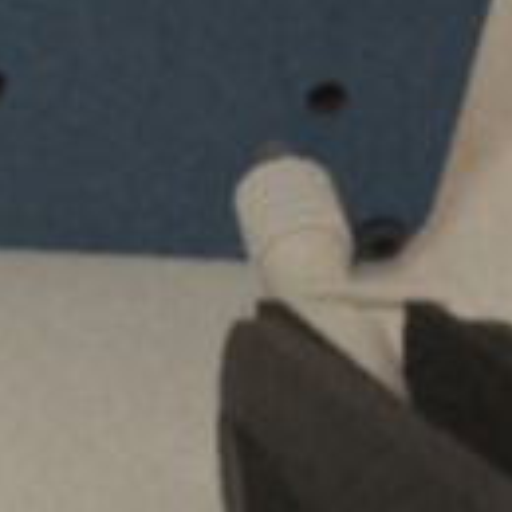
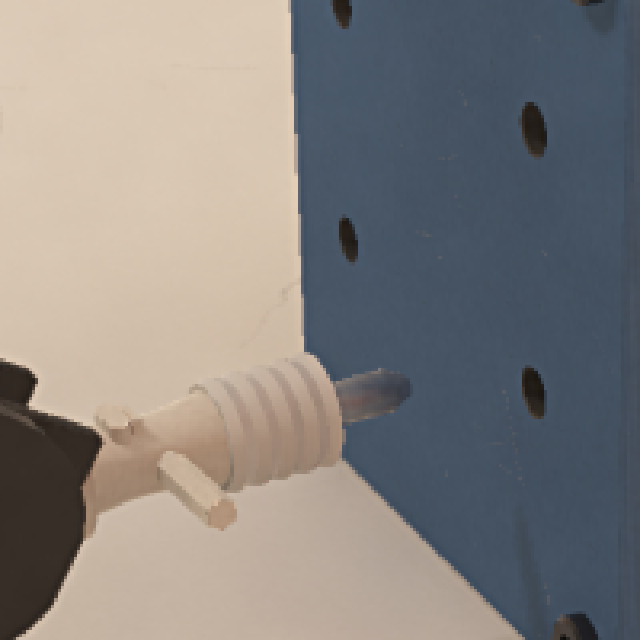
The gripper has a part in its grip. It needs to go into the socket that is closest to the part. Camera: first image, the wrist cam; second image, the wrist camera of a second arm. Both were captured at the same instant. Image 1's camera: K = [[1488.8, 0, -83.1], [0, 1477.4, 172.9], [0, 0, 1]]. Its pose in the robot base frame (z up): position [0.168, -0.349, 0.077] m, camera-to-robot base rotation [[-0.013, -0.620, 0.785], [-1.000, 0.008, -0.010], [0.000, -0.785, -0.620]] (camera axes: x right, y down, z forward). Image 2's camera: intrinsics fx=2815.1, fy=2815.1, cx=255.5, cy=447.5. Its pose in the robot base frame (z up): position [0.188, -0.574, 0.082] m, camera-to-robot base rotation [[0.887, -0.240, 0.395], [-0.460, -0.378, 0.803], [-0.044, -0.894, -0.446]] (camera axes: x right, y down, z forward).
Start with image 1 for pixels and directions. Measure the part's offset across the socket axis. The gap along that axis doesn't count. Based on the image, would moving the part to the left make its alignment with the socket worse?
Yes
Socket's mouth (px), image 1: [326, 99]
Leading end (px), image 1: [268, 145]
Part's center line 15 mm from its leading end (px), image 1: [296, 237]
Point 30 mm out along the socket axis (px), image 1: [370, 281]
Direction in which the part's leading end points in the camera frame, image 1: [0.00, -0.62, 0.78]
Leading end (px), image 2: [405, 385]
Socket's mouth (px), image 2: [533, 392]
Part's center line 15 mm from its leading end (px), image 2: [246, 428]
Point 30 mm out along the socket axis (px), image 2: [196, 468]
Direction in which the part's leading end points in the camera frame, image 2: [0.89, -0.24, 0.38]
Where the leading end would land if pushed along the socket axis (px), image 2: [494, 366]
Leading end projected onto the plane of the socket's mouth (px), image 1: [260, 100]

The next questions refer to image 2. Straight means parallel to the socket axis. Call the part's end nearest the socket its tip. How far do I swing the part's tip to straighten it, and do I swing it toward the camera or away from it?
4°, toward the camera
